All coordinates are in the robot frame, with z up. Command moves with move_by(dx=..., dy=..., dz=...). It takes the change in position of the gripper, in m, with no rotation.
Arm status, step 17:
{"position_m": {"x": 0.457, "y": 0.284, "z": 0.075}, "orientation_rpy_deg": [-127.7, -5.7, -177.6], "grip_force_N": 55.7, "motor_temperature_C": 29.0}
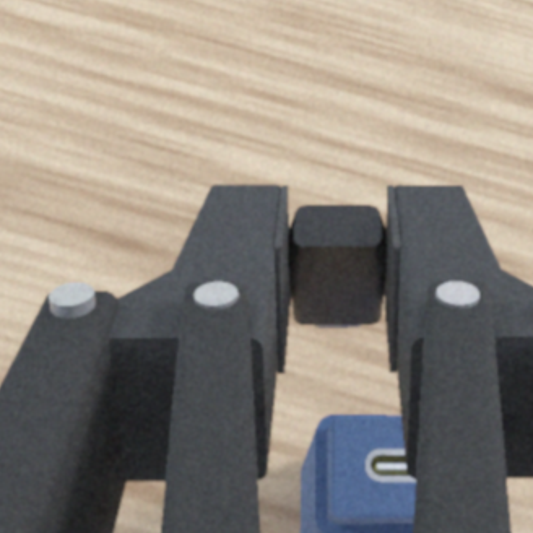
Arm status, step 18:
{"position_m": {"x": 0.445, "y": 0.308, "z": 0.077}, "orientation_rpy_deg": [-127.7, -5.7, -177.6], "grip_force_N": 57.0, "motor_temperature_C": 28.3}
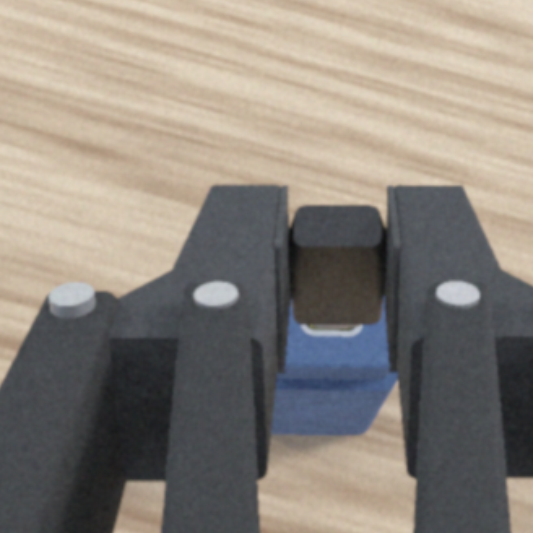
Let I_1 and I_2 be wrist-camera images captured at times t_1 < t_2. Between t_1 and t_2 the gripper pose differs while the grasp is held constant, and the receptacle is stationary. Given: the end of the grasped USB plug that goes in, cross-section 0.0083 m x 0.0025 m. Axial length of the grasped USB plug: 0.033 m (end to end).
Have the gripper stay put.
move_by(dx=0.000, dy=0.000, dz=0.000)
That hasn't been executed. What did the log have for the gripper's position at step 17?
{"x": 0.457, "y": 0.284, "z": 0.075}
